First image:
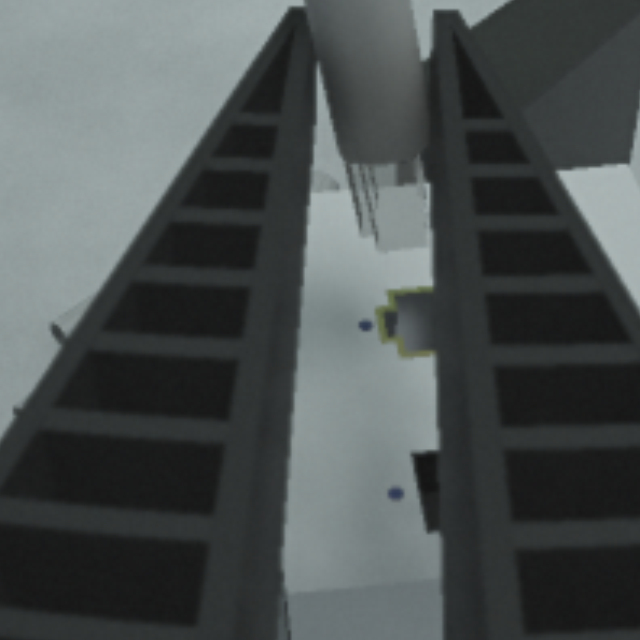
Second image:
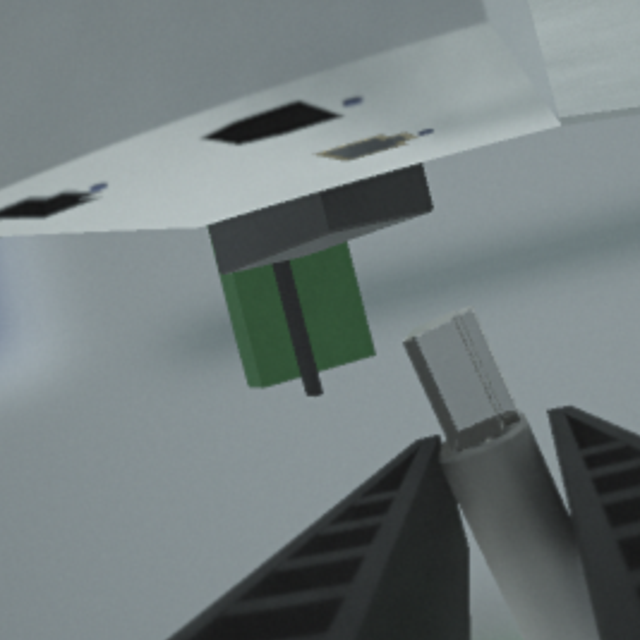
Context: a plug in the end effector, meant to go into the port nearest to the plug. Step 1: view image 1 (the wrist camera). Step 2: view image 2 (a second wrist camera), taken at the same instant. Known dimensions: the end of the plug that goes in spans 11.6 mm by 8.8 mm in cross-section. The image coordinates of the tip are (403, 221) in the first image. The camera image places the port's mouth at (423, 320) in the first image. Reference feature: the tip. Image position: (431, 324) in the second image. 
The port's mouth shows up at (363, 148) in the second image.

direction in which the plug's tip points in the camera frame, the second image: [-0.40, -0.91, -0.10]
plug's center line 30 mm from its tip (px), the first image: (364, 32)

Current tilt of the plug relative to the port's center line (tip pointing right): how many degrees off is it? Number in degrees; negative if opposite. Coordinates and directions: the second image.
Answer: -10

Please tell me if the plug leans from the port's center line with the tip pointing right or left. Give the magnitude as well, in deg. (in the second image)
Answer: left, 10 deg

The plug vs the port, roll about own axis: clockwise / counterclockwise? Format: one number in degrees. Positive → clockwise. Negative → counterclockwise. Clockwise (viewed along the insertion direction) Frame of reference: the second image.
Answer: 8

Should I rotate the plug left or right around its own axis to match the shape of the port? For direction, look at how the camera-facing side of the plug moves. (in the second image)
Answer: left
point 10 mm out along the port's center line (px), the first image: (425, 273)
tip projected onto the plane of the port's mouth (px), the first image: (399, 339)
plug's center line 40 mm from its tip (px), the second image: (556, 598)
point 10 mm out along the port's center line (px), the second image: (381, 223)

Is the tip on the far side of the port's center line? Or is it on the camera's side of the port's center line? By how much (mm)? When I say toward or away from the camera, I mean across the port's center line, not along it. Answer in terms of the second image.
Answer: camera's side, 4.2 mm

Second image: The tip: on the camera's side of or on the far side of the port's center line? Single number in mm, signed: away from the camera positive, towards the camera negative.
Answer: -4.2
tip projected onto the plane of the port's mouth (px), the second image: (384, 138)

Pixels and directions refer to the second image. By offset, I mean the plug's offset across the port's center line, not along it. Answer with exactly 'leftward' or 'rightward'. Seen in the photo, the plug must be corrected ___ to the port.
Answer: leftward

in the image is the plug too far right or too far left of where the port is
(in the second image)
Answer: too far right
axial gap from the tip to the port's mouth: 23.7 mm
